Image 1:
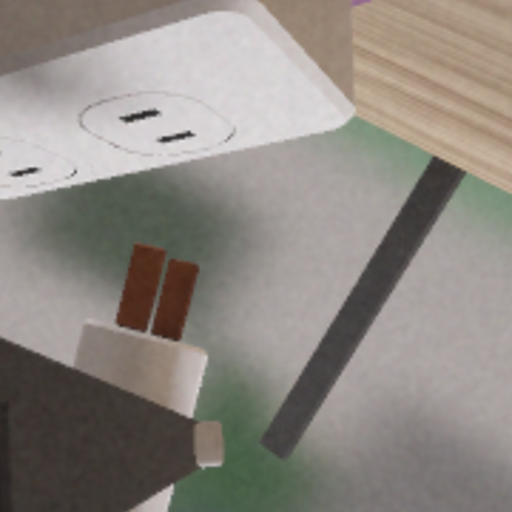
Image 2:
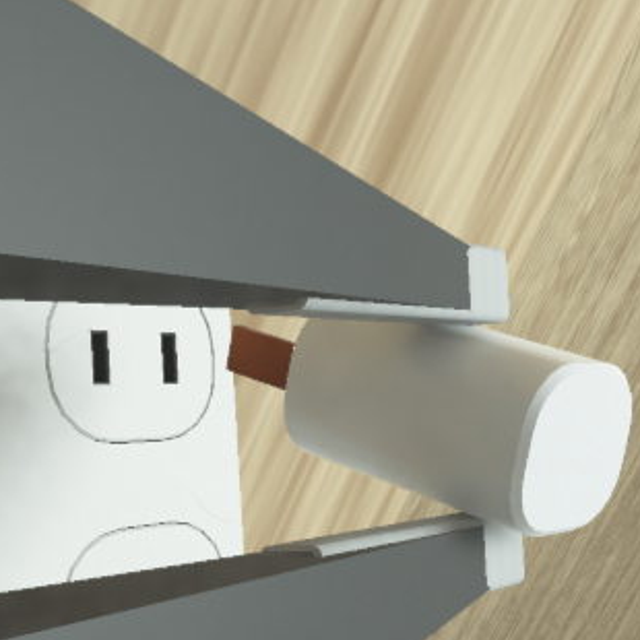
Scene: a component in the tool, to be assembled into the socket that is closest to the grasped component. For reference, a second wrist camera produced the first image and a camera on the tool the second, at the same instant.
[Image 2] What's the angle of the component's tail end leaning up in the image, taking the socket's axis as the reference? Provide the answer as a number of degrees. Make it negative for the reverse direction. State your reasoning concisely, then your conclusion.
Tip at (266, 347)
50 mm back along its center line: (555, 443)
If it were straight, that would be at (576, 317)
The difference has a component of 122.0 px down in the image
At about 8.19 px/mm, that's 122.0 / 8.19 = 14.9 mm
Its tail end leans asin(14.9 / 50) = 17° that way, so its tip points up in the image
=> -17

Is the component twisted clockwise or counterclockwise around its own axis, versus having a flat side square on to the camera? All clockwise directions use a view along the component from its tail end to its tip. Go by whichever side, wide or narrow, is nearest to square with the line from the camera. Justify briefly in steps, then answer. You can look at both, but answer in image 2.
Across its tip, its midline runs from (262, 369) to (270, 325)
Square to the camera, that would run from (259, 369) to (273, 326)
So it's rolled about 12° counterclockwise
=> counterclockwise

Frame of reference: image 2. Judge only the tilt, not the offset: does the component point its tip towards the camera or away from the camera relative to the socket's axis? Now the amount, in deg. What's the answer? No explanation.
away, 5 deg

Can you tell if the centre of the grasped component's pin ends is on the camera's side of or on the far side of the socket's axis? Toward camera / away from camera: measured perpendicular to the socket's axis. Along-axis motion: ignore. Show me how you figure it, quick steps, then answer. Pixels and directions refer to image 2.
Image 2: tip at (266, 347), socket at (136, 357)
Image 1: tip at (168, 254), socket at (158, 127)
Let g be the gap along the axis, d the offset away from image 2's camera, and s the offset downward in image 2
s ≈ 0.4 mm
In image 2 it looks 17.1 mm out along the axis: 0.67 g + 0.74 d = 17.1
In image 1 it looks 22.4 mm out along the axis: 0.94 g + 0.29 d + 0.2 s = 22.4
Solving: g = 23.1 mm, d = 2.2 mm
=> far side
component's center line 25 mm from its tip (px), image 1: (136, 382)
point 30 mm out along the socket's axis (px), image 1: (164, 288)
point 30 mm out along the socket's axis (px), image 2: (292, 342)
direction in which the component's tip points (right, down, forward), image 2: [-0.84, -0.26, 0.48]
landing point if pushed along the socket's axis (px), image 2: (148, 359)
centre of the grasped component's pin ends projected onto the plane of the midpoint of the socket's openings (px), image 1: (163, 131)
